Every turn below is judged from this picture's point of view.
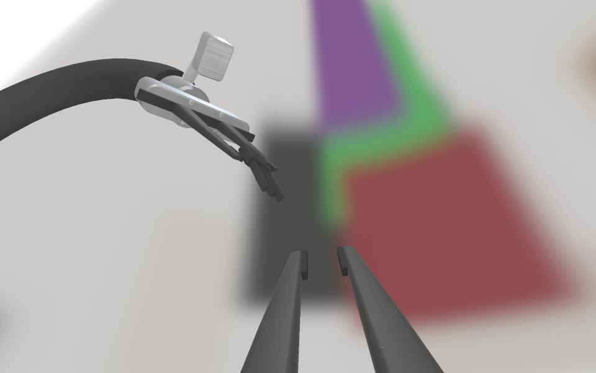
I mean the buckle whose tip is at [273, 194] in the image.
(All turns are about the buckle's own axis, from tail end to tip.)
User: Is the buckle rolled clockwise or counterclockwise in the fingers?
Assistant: clockwise
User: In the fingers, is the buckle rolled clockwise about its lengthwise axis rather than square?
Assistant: yes
